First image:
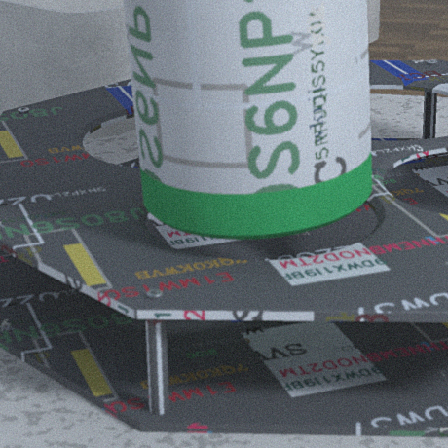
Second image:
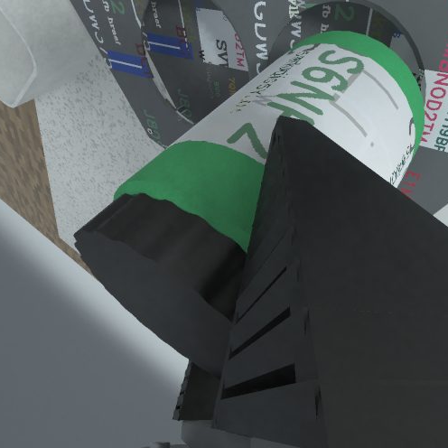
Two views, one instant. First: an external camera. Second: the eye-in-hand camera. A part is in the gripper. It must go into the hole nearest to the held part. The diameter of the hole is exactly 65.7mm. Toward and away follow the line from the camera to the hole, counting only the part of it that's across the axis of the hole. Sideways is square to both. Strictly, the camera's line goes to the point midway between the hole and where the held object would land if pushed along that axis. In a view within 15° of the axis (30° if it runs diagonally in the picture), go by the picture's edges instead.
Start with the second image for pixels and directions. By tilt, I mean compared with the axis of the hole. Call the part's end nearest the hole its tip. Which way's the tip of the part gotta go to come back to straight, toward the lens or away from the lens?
Away

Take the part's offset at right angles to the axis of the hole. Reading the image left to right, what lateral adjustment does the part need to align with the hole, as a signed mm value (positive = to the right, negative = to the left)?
-7 mm
